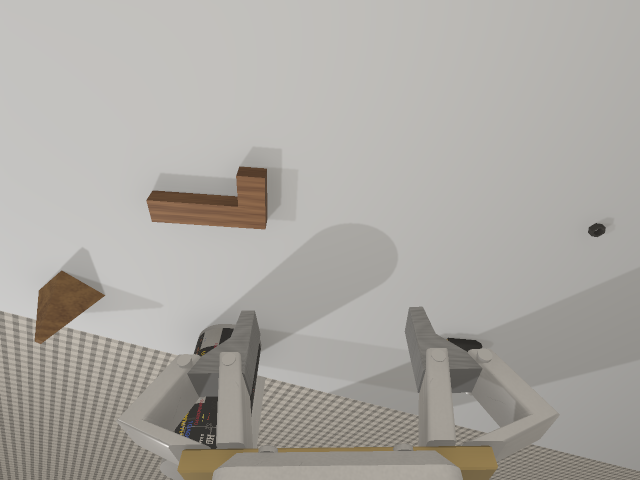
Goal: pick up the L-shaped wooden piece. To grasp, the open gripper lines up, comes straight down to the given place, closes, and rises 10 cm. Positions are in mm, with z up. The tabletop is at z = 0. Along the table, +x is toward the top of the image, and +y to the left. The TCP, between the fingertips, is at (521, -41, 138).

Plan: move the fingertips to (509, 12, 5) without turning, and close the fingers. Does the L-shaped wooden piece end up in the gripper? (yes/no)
yes

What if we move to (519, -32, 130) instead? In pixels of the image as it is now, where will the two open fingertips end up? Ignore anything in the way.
(239, 309) and (380, 306)

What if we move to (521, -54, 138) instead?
(289, 323) and (438, 319)

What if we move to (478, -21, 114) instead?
(234, 335) and (346, 333)
